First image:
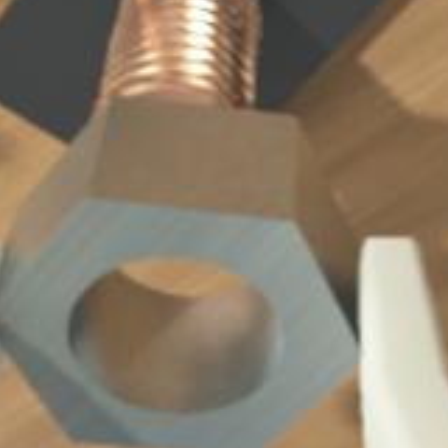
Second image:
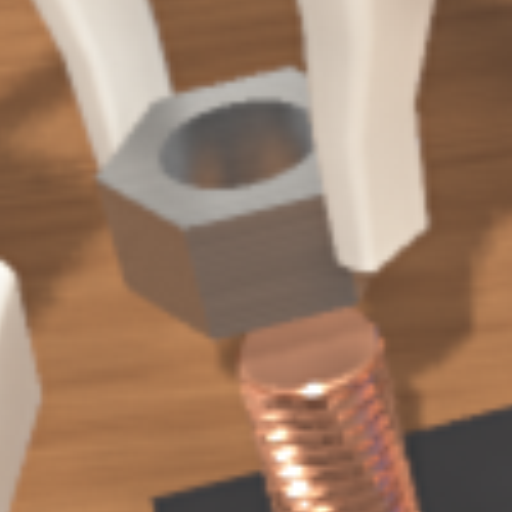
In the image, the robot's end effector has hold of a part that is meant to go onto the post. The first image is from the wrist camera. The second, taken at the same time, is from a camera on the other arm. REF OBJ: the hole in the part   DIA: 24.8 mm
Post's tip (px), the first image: (167, 153)
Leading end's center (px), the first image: (190, 225)
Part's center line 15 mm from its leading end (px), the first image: (179, 306)
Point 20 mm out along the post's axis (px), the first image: (151, 245)
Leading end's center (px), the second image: (264, 254)
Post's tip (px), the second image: (307, 345)
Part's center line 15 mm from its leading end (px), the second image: (246, 173)
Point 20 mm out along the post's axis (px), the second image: (283, 242)
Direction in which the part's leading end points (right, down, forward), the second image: [0.11, 0.88, 0.47]
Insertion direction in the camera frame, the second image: [0.11, 0.88, 0.47]
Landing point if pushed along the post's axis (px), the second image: (284, 337)
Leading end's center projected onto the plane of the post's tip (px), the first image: (200, 151)

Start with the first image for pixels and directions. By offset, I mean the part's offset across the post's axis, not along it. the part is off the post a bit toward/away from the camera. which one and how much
toward, 1 mm

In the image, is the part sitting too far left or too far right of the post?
Right

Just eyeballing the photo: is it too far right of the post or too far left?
It's too far right.
